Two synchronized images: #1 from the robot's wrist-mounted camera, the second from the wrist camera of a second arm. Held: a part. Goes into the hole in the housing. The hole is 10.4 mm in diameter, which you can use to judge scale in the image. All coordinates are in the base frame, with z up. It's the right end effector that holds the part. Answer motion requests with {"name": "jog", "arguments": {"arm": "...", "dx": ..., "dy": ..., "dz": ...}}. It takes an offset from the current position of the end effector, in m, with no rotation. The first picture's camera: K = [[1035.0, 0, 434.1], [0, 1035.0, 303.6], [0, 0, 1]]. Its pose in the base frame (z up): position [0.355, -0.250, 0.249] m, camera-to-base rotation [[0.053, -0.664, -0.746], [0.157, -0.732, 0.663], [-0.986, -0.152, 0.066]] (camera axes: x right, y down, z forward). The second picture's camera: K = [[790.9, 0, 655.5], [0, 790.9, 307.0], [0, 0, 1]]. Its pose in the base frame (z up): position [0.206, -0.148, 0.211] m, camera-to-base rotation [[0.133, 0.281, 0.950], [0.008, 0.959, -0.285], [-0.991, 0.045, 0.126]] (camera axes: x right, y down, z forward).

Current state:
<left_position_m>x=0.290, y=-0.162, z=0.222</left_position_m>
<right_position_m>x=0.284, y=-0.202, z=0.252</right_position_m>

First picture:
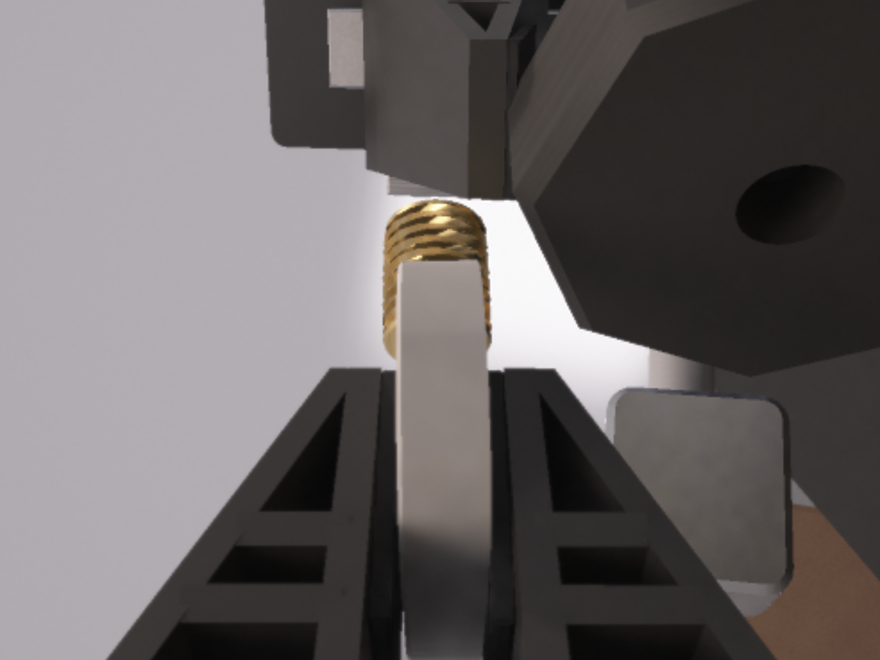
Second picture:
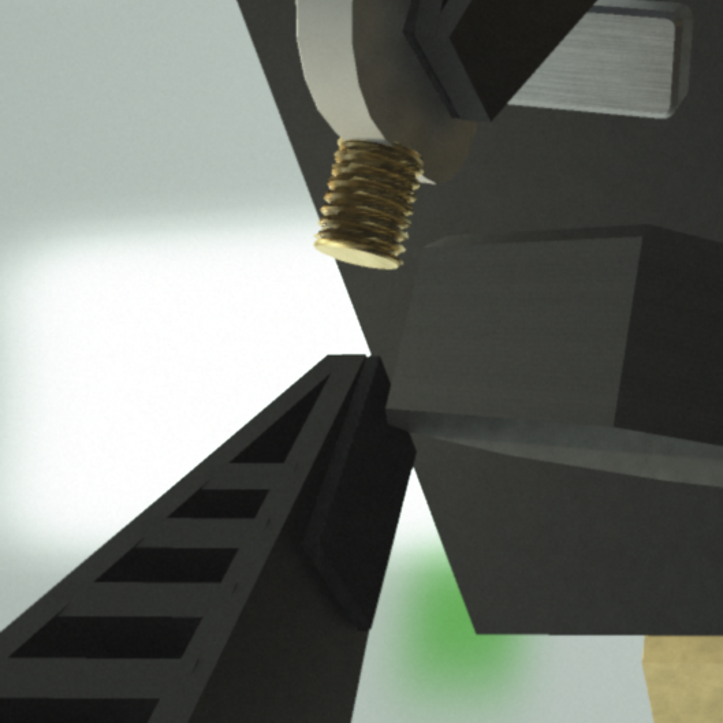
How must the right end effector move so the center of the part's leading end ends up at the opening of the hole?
{"name": "jog", "arguments": {"arm": "right", "dx": 0.003, "dy": 0.007, "dz": -0.033}}
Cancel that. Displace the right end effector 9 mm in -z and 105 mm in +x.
{"name": "jog", "arguments": {"arm": "right", "dx": 0.105, "dy": 0.000, "dz": -0.009}}
